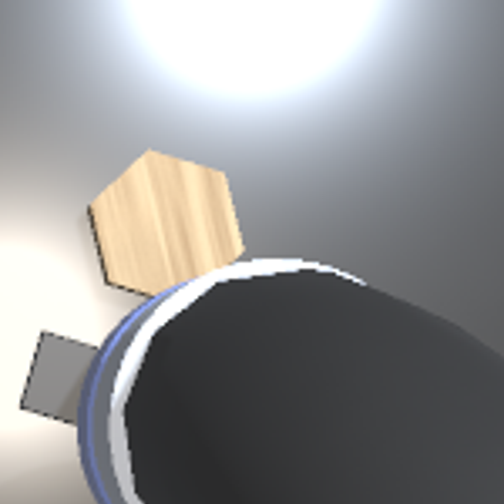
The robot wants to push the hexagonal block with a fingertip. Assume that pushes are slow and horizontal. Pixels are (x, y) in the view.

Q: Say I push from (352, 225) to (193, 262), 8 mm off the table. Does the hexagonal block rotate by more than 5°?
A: Yes.
